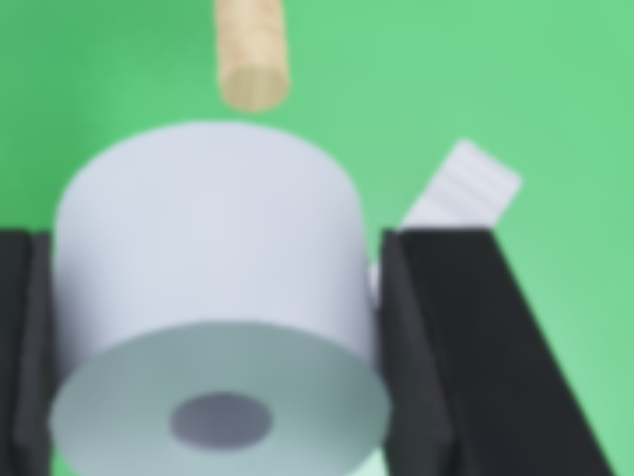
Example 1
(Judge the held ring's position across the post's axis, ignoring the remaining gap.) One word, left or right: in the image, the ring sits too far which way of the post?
left
